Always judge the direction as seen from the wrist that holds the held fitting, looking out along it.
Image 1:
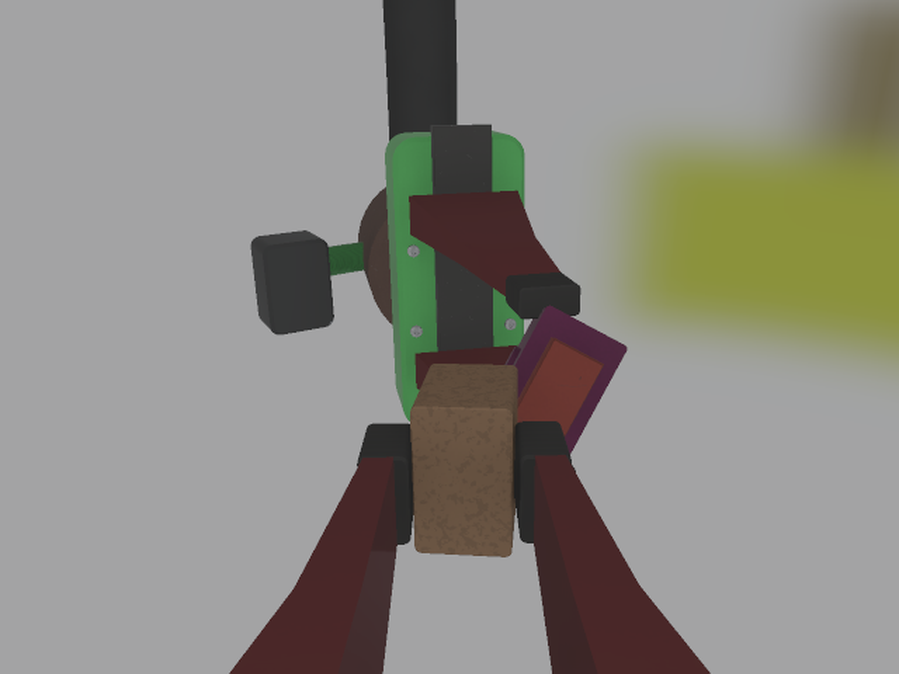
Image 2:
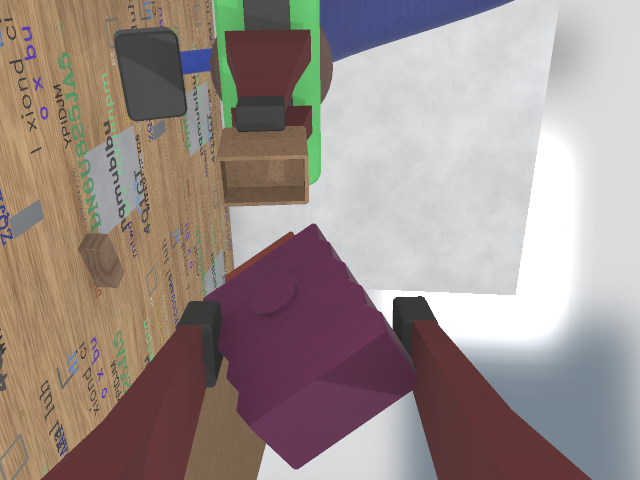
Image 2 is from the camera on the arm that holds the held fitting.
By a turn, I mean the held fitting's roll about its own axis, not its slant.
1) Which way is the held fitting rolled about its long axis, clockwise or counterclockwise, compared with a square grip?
counterclockwise
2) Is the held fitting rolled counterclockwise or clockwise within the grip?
counterclockwise
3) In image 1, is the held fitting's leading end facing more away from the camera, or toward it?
toward
